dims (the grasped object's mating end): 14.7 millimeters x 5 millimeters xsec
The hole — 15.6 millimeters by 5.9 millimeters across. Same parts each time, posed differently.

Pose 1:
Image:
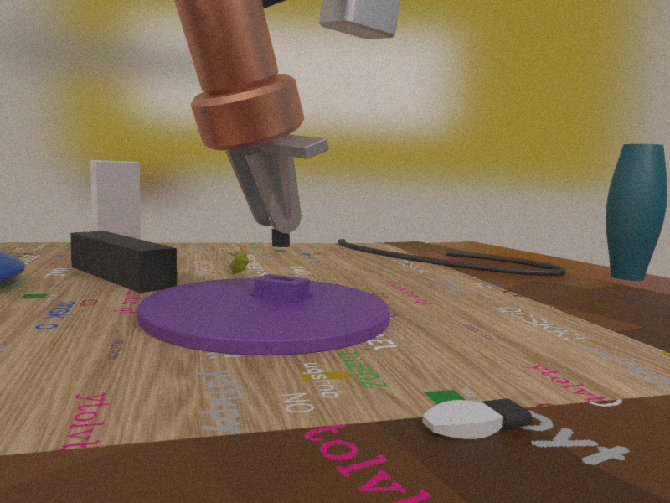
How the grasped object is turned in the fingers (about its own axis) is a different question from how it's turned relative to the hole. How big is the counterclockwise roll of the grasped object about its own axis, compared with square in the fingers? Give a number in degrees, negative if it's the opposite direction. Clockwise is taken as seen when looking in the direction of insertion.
0.2

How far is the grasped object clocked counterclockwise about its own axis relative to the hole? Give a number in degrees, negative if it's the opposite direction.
-28.7
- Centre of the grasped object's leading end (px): [281, 246]
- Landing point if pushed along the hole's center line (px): [280, 279]
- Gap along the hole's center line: 19.6 mm

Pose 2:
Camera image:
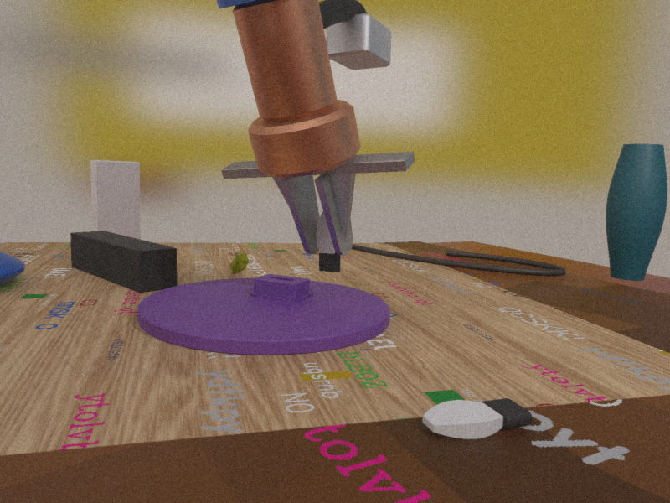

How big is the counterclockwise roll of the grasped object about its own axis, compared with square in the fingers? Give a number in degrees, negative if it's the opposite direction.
-12.1

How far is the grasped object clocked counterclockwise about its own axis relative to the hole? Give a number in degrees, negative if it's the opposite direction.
-17.1
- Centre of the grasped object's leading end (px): [329, 271]
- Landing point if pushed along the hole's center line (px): [329, 282]
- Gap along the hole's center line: 6.6 mm

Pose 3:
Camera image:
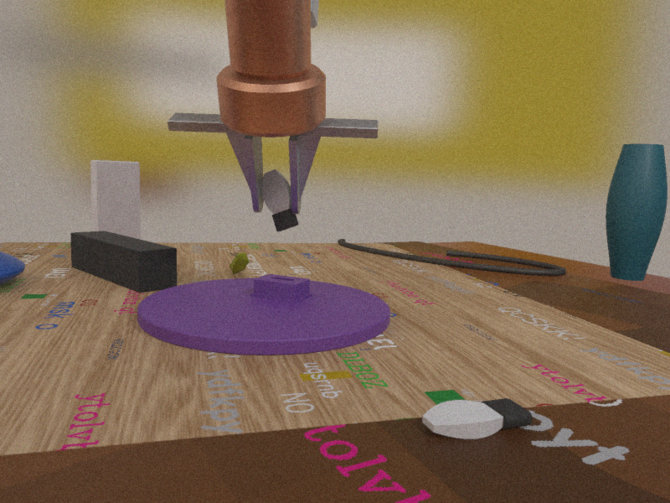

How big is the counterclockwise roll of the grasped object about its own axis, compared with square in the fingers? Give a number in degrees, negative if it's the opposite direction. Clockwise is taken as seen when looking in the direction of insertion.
-19.0

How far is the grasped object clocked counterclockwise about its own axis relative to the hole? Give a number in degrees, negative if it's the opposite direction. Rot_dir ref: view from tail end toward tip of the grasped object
2.7
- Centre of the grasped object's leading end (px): [287, 228]
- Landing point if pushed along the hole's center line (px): [286, 277]
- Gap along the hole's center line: 30.0 mm
